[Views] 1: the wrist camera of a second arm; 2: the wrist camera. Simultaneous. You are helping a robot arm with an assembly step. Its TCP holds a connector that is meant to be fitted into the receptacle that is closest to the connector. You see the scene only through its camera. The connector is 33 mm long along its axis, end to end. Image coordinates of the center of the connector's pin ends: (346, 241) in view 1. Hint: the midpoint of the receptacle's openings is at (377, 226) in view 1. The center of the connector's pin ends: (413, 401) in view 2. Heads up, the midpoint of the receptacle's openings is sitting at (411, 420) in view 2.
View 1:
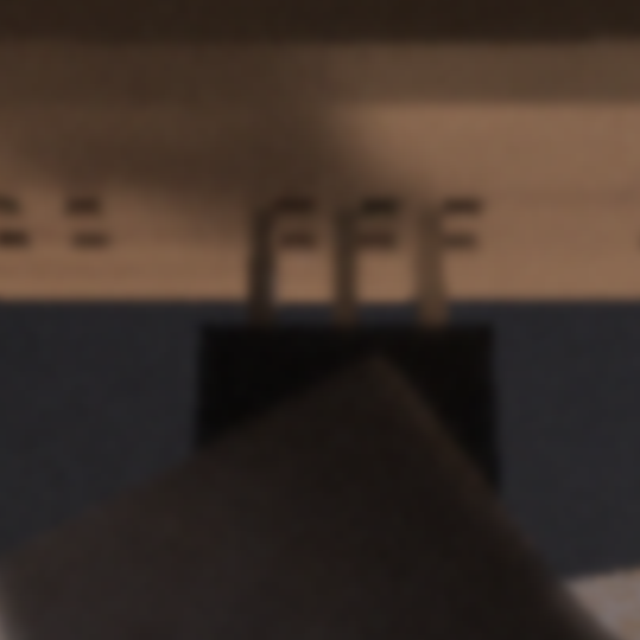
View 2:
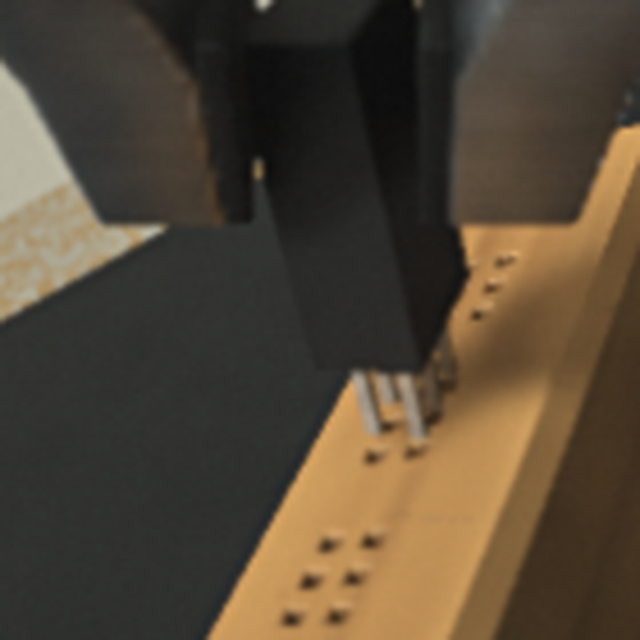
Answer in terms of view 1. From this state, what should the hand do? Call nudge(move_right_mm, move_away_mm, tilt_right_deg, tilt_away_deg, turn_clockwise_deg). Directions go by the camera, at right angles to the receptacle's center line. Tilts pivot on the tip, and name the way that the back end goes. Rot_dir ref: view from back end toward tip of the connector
nudge(1.3, 0.0, 0, 15, 0)
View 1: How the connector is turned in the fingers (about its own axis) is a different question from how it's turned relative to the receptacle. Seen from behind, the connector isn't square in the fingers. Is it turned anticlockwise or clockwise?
clockwise
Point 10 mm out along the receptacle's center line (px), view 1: (378, 448)
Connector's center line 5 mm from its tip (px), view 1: (346, 335)
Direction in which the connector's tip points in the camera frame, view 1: [0.01, -0.65, 0.76]
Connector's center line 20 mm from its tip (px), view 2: (359, 173)
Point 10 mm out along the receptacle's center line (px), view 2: (351, 314)
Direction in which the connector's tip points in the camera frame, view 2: [0.18, 0.87, 0.46]
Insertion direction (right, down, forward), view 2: [0.42, 0.84, 0.35]
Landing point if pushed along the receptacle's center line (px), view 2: (417, 408)
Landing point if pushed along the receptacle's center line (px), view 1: (346, 226)
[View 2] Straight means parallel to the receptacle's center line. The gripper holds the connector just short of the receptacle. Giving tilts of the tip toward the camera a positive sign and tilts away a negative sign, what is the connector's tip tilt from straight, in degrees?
-9°
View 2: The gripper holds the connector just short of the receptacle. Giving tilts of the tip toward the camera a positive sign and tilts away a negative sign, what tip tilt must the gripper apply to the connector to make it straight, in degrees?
+9°
